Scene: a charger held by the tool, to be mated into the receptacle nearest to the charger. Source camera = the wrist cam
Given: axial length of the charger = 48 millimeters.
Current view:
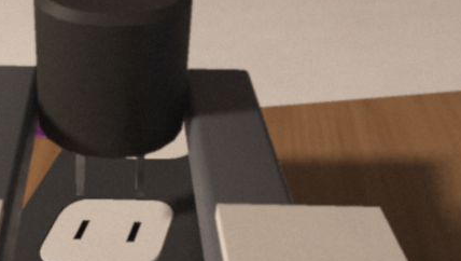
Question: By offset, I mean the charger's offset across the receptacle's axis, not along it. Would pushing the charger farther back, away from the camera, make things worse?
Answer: No

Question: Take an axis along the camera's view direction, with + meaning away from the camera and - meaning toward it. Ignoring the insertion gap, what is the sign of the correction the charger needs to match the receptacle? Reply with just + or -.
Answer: +

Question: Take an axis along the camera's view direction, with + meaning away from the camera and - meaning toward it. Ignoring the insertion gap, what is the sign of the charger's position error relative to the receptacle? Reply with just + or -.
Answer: -

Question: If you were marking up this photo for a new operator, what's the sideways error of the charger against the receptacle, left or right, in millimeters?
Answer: Right, 2.9 mm

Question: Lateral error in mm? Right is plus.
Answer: 2.9 mm

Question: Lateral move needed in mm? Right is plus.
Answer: -2.9 mm

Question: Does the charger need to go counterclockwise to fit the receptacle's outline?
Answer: No

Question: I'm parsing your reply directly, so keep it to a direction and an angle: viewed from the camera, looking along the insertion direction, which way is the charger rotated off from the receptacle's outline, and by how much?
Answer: counterclockwise 17°

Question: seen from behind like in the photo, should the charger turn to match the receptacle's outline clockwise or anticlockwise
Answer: clockwise

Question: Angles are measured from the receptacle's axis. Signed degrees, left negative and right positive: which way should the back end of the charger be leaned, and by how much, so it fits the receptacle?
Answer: -12°

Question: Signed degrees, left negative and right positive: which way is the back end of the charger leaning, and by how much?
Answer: +12°

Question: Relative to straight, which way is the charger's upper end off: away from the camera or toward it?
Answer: Its upper end is off toward the camera.
